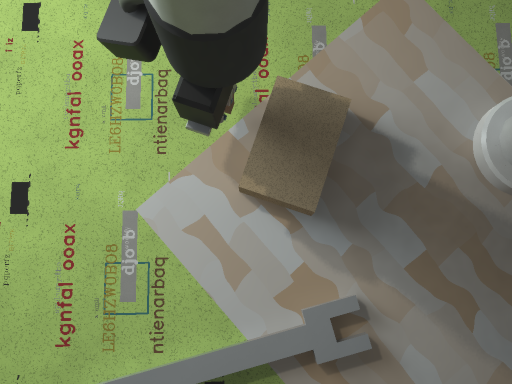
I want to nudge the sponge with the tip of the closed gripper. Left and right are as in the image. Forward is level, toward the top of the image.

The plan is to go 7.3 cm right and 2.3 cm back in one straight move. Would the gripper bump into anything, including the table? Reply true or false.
true
